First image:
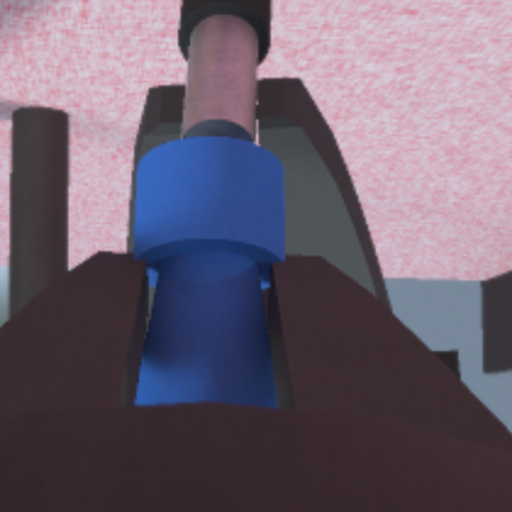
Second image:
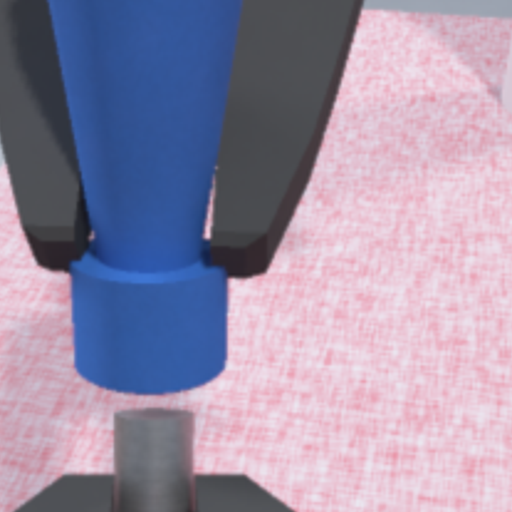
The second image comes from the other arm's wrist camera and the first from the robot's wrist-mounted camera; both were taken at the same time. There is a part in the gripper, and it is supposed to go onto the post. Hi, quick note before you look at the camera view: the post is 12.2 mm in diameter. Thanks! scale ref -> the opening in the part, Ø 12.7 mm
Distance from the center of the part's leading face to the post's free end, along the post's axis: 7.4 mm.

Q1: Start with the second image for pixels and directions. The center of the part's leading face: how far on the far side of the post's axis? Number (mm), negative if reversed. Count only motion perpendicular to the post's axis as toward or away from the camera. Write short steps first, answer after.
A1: The second image: leading end at (150, 362), post at (154, 413)
The first image: leading end at (210, 171), post at (217, 147)
Let g be the gap along the axis, d the offset away from the second image's camera, and s the offset to the right in the second image
s ≈ -0.6 mm
In the second image it looks 7.6 mm out along the axis: 0.99 g + 0.14 d = 7.6
In the first image it looks 3.8 mm out along the axis: 0.67 g - 0.73 d - 0.12 s = 3.8
Solving: g = 7.4 mm, d = 1.7 mm
Answer: 1.7

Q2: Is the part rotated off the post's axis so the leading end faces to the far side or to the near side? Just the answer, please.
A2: far side
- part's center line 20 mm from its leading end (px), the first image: (208, 291)
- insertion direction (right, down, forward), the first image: [0.05, -0.76, 0.64]
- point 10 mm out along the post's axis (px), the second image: (154, 346)
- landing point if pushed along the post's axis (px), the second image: (150, 411)
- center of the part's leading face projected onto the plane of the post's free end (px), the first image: (212, 139)

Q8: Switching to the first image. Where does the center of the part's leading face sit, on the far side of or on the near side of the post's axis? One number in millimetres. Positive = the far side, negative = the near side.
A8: -1.7

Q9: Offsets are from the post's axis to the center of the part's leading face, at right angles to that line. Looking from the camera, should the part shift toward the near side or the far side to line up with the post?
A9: Far side
